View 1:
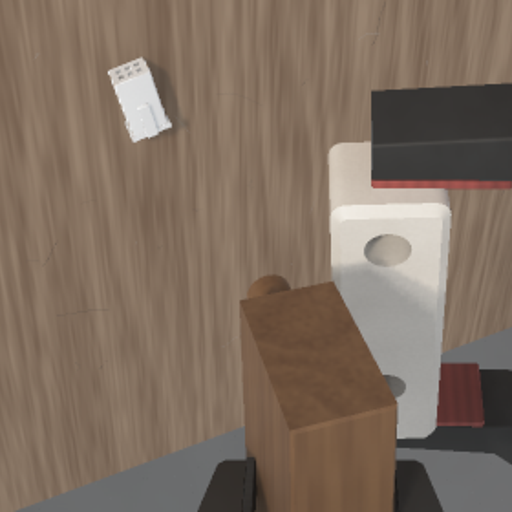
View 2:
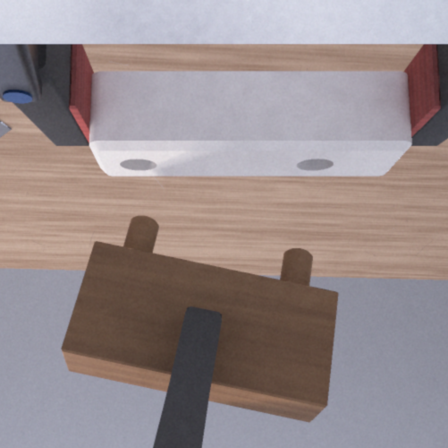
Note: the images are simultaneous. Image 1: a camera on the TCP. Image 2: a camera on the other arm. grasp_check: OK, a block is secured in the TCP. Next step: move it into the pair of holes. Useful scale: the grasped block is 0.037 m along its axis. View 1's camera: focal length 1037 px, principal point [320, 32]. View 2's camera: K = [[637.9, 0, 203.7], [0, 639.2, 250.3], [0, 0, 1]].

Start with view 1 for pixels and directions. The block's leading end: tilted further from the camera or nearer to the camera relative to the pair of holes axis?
further
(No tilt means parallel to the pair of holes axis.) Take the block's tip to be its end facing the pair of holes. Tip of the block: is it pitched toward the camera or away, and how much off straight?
Away, 11°
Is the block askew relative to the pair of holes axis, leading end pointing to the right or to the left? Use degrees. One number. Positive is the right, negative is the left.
-17
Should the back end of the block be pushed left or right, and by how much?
Left, 17°
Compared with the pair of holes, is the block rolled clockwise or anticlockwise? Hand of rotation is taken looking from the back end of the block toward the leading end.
clockwise
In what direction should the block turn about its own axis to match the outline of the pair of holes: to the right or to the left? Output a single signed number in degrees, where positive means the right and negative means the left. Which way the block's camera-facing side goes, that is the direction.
-3
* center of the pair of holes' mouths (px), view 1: [386, 323]
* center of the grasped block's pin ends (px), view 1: [269, 382]
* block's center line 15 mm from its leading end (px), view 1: [296, 451]
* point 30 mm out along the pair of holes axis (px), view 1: [399, 489]
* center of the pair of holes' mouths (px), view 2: [226, 164]
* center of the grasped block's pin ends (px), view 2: [221, 238]
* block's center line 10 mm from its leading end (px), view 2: [214, 275]
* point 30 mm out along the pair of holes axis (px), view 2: [227, 308]
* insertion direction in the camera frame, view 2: [0.00, -0.98, 0.19]
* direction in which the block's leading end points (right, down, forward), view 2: [0.19, -0.86, 0.47]
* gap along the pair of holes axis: 11 mm
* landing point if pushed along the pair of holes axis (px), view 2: [221, 191]
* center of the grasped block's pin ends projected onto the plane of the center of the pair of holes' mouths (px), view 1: [271, 324]
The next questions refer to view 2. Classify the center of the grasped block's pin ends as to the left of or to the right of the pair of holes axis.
left
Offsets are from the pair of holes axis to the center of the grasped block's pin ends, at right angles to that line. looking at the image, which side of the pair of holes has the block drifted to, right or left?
left
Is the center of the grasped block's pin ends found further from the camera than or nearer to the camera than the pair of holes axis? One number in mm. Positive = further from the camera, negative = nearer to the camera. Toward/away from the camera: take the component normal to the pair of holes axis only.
20
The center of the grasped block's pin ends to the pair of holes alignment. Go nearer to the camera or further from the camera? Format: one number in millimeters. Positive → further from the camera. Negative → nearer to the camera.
-20
